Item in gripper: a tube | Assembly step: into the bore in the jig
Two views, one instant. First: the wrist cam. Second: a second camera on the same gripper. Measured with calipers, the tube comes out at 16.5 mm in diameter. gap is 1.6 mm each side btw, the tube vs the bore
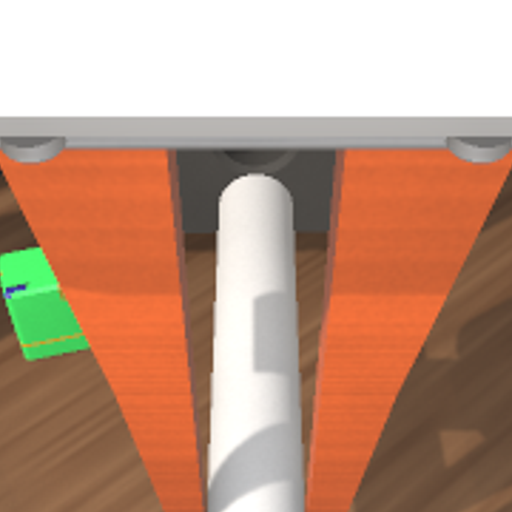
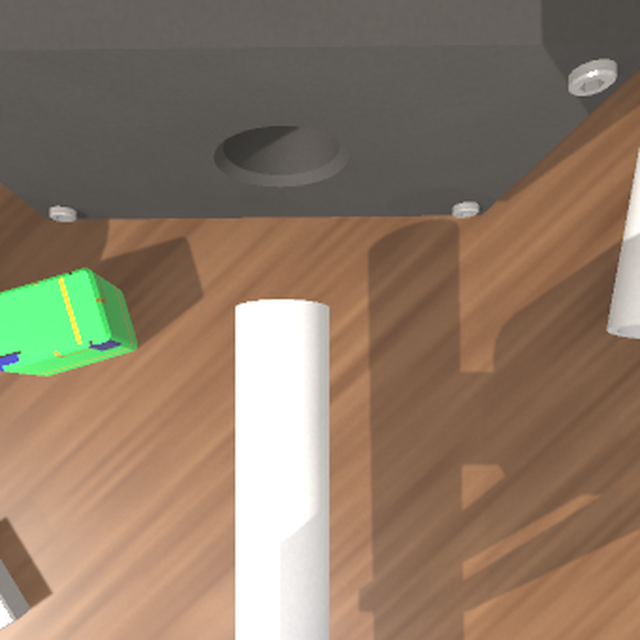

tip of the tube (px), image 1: (255, 207)
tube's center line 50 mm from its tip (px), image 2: (282, 594)
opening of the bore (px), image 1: (255, 133)

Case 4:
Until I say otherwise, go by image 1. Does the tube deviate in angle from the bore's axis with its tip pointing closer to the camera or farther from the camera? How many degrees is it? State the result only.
farther, 1°

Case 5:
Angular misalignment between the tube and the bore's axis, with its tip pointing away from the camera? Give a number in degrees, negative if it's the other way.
1

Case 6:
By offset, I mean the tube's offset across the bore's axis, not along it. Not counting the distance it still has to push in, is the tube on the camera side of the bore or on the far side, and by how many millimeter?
On the far side, 1.9 mm.
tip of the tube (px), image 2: (282, 309)
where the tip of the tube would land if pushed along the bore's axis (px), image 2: (280, 164)
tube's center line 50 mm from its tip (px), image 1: (255, 372)
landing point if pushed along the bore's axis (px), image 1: (254, 140)

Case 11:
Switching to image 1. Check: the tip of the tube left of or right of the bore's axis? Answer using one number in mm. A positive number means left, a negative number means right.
0.1
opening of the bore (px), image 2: (281, 160)
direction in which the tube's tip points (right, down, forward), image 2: [0.00, -1.00, 0.00]

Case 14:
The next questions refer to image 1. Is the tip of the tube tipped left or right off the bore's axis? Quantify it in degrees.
right, 1°
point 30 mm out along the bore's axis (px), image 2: (283, 336)
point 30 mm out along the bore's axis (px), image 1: (256, 215)

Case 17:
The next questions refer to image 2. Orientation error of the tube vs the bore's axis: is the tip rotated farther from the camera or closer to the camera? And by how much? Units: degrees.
farther, 1°

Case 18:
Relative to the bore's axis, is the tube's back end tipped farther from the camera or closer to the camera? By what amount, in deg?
closer, 1°
